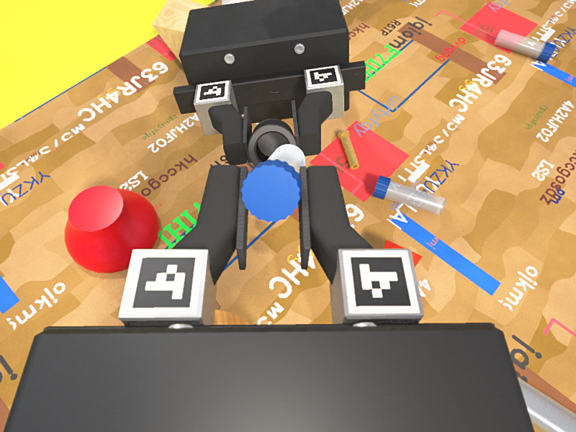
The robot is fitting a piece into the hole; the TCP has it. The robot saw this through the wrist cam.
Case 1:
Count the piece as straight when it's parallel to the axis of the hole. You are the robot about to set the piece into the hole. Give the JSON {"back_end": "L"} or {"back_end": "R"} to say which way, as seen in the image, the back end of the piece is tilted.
{"back_end": "L"}

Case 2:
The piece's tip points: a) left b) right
b

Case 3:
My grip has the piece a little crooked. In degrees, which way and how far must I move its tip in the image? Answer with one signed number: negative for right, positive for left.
8°

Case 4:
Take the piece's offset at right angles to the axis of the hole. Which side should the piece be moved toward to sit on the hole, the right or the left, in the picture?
left

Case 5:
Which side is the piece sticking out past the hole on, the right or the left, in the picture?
right

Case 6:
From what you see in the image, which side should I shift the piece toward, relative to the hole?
The left
